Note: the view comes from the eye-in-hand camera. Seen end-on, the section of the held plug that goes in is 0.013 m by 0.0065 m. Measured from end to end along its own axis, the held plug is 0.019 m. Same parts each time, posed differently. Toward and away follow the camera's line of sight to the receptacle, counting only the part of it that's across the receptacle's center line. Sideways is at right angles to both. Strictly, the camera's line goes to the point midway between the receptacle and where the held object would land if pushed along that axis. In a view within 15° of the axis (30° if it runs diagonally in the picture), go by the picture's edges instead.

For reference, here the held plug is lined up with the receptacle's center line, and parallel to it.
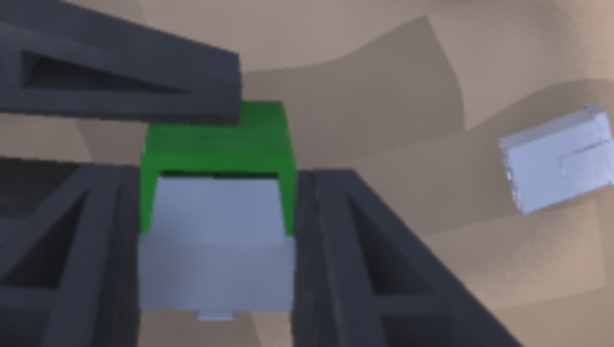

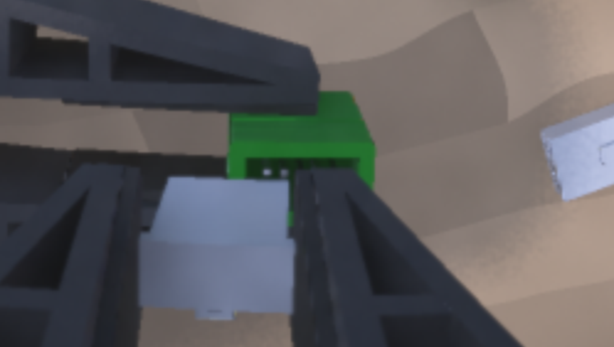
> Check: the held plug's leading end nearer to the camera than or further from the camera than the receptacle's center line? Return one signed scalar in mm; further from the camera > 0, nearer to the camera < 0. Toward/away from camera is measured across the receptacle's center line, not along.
-1.6

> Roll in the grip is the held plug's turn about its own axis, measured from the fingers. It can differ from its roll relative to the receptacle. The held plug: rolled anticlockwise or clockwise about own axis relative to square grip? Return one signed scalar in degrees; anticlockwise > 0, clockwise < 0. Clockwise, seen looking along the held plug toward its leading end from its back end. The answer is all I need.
0

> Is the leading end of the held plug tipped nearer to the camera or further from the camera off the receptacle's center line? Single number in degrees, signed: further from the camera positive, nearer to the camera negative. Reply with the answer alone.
0
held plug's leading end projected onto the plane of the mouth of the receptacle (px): [228, 180]

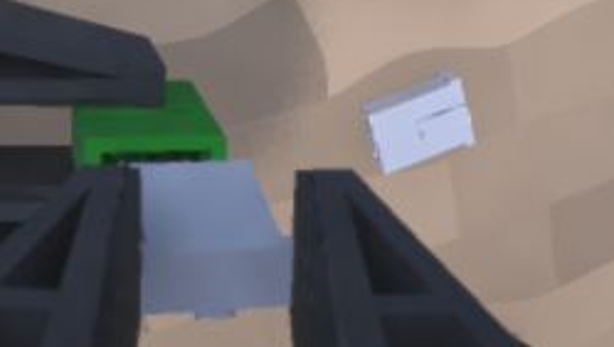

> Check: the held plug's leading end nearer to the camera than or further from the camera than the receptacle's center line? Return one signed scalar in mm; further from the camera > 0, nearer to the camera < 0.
-2.8

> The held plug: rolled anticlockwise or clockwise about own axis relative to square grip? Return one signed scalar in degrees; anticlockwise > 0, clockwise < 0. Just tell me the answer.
-1

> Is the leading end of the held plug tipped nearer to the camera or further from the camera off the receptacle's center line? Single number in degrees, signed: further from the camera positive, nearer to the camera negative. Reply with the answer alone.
-5
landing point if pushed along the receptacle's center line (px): [170, 148]

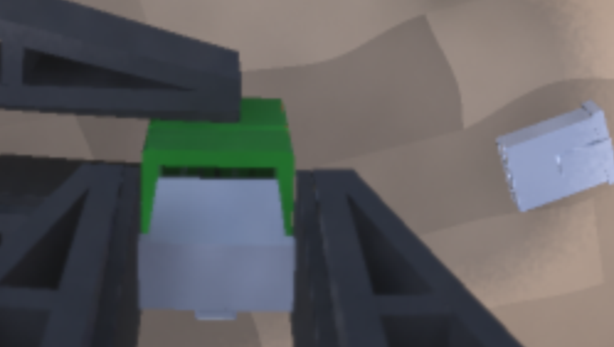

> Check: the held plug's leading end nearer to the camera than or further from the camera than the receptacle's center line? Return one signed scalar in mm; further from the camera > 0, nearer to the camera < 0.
0.0

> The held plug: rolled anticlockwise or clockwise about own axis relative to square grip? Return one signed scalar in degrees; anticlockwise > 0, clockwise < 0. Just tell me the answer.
0

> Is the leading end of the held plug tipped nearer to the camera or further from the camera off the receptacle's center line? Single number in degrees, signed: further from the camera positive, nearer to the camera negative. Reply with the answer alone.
0
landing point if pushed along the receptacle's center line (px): [217, 195]

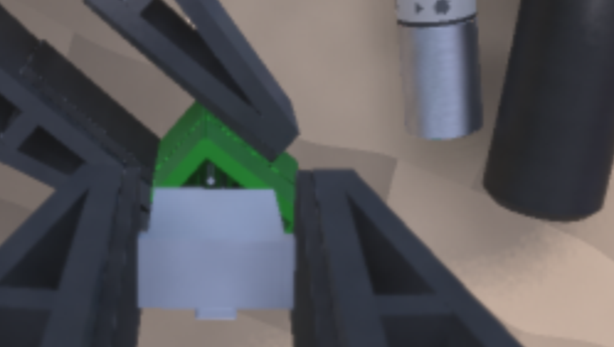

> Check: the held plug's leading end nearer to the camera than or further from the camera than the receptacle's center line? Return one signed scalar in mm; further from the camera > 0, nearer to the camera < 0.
-3.6

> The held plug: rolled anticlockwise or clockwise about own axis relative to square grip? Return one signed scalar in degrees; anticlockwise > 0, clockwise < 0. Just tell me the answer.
0

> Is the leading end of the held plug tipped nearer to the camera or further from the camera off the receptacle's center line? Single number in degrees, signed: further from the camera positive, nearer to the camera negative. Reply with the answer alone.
4
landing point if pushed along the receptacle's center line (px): [213, 184]
